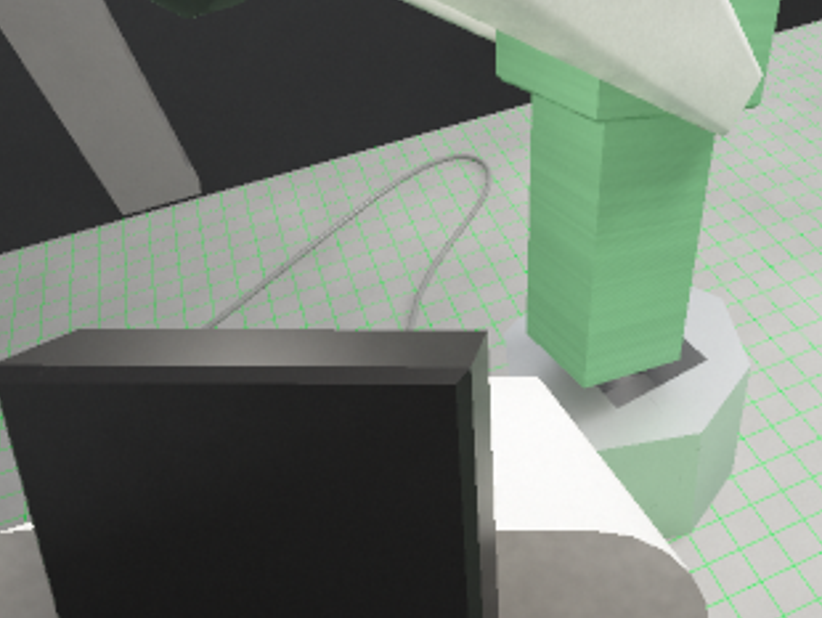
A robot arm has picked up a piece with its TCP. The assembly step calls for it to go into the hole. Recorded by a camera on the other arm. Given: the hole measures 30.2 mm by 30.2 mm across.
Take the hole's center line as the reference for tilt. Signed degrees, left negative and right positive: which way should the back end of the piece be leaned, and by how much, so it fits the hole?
-7°
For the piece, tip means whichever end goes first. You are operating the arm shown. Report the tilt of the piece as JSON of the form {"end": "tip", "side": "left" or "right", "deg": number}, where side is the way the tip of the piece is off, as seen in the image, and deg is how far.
{"end": "tip", "side": "left", "deg": 7}
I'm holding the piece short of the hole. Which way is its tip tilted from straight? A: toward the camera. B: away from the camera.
A
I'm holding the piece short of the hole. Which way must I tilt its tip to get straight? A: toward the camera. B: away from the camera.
B
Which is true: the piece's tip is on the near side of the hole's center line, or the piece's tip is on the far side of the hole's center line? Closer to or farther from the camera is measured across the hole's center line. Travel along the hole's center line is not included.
Near side
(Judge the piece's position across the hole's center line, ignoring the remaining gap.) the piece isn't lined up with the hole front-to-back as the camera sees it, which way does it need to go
back, away from the camera
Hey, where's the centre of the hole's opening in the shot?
[631, 350]
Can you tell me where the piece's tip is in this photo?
[601, 346]
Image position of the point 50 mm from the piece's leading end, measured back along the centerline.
[618, 161]
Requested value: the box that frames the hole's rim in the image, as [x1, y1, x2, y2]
[558, 299, 707, 409]
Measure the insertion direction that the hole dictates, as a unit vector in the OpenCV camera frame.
[0.06, 0.66, 0.75]
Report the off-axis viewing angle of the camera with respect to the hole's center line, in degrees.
43°
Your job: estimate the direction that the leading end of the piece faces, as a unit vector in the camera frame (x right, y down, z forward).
[-0.06, 0.84, 0.54]
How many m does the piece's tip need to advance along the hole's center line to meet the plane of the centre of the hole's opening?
0.008 m
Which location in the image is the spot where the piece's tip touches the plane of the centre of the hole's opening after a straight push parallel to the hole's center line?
[602, 366]
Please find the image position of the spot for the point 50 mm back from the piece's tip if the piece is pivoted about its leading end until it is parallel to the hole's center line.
[592, 189]
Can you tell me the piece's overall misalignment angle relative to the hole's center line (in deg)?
18°
